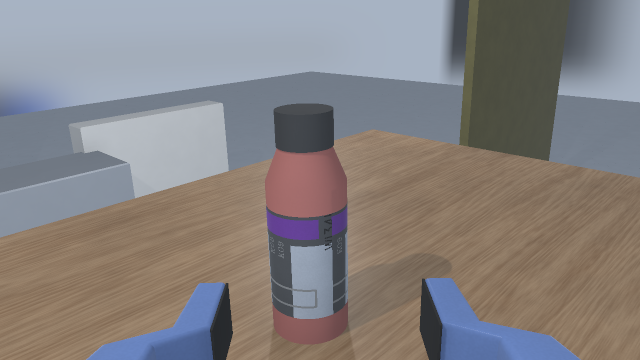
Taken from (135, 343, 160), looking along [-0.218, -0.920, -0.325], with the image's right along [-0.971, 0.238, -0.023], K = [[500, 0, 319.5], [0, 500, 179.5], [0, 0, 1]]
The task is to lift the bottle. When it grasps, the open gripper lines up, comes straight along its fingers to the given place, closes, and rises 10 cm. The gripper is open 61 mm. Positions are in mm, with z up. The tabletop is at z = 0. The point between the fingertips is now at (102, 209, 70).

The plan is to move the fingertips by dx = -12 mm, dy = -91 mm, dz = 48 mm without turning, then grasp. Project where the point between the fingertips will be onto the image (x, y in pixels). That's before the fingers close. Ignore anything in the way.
(299, 106)

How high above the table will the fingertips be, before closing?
117 mm

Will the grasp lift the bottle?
Yes.

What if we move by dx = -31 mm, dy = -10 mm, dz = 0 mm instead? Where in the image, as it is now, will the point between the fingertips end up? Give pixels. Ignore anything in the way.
(403, 277)
